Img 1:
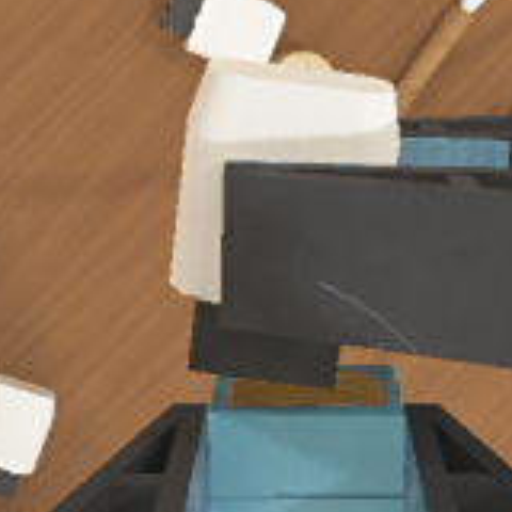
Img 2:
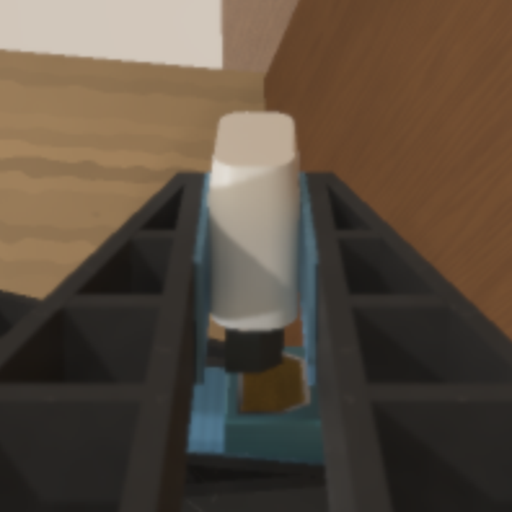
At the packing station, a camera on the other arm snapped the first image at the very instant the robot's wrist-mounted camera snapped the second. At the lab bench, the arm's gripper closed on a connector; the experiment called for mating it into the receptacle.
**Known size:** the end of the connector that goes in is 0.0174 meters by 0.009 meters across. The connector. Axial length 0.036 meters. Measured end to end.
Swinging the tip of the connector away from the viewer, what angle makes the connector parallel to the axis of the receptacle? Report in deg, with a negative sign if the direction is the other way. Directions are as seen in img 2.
-8

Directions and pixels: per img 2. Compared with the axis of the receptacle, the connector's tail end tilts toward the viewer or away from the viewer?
toward

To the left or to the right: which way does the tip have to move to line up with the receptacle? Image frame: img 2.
right

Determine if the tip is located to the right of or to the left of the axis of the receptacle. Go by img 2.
left

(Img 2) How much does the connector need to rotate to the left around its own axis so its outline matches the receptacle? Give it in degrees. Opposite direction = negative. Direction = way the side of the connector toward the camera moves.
-2

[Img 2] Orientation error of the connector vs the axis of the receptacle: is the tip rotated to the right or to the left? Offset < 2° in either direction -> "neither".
neither

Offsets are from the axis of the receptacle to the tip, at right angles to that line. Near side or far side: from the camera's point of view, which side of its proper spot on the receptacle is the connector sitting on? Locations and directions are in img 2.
Far side

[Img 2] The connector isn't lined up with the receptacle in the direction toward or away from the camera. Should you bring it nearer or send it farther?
Nearer
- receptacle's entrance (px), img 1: [305, 387]
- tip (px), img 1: [262, 366]
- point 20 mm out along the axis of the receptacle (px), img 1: [306, 232]
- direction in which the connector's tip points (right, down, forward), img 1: [-0.13, 0.96, 0.25]
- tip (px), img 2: [255, 341]
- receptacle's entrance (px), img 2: [273, 380]
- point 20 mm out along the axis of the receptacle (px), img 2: [273, 260]
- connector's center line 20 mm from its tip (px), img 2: [255, 230]
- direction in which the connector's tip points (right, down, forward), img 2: [0.00, 0.97, 0.26]
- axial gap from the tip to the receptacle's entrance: 4 mm
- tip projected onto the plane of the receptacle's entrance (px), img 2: [255, 364]
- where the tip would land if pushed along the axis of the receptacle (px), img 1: [262, 396]

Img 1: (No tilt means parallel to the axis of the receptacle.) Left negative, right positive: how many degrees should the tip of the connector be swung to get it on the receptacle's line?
8°

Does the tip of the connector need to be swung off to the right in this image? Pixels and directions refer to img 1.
Yes.
